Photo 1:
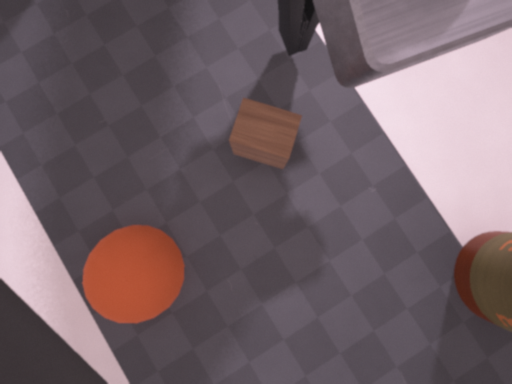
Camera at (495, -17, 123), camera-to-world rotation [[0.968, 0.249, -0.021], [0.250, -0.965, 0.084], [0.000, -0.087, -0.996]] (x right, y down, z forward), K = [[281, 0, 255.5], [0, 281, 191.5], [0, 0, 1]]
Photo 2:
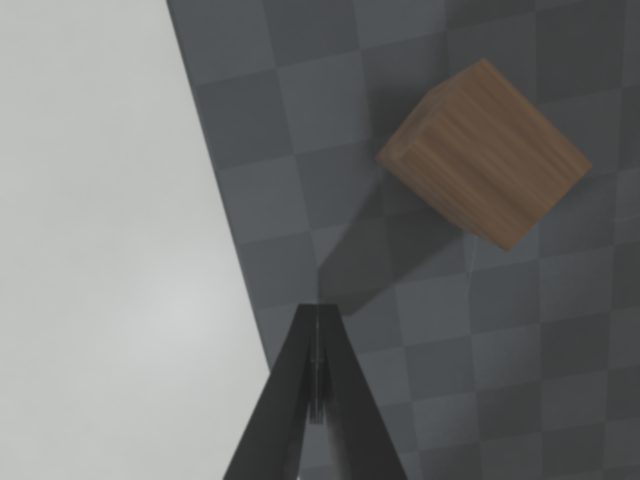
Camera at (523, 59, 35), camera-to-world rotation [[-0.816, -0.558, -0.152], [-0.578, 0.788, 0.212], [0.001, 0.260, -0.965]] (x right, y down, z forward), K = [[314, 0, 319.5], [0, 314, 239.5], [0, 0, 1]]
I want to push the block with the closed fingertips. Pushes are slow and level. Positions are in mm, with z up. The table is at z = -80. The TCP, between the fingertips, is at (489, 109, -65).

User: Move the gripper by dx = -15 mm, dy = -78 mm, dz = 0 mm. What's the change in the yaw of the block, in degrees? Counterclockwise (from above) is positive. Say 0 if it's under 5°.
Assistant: 46

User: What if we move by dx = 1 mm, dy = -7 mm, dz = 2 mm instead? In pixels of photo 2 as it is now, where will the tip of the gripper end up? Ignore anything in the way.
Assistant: (325, 315)

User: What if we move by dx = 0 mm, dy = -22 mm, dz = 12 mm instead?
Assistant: (358, 298)
